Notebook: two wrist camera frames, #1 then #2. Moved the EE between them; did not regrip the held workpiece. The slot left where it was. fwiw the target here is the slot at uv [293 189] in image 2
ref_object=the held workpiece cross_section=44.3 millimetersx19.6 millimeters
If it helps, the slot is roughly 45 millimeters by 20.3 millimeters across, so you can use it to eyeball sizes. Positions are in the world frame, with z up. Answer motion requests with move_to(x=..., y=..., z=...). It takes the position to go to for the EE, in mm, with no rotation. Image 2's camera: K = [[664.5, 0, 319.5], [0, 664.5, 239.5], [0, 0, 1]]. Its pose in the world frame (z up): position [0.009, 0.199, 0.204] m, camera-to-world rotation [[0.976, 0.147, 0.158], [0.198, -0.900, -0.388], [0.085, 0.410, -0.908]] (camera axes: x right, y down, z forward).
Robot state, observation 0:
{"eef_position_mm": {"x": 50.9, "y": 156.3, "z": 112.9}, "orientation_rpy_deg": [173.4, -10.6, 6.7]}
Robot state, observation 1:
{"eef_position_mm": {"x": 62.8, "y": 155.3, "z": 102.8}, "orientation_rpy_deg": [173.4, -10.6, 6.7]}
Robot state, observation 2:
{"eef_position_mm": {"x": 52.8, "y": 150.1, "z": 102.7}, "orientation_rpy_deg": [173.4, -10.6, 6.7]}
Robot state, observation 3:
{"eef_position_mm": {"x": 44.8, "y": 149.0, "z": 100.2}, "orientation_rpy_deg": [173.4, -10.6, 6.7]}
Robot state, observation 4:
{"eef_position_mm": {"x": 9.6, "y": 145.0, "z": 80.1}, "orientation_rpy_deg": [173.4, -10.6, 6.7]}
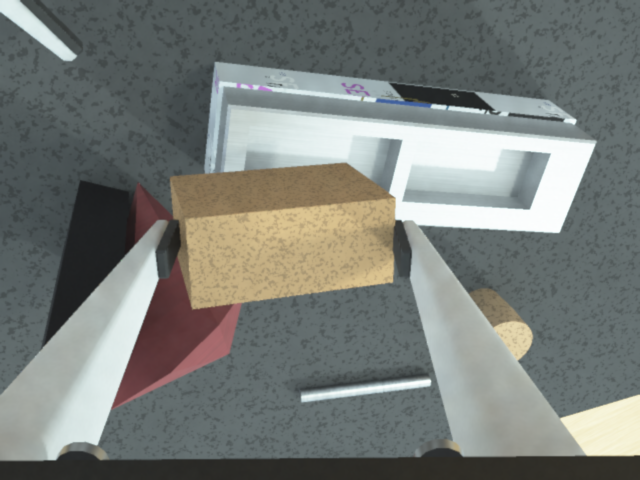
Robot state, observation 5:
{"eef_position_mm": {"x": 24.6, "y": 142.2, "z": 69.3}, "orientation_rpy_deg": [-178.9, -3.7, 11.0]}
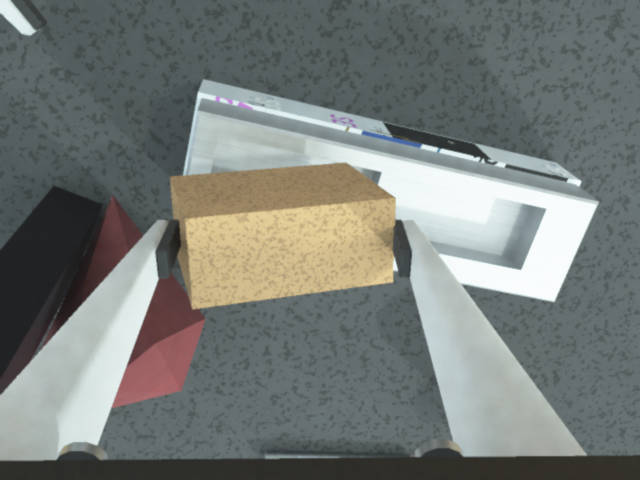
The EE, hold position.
move_to(x=24.6, y=142.2, z=69.3)
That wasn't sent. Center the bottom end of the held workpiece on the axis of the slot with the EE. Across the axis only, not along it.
move_to(x=32.9, y=143.4, z=69.3)
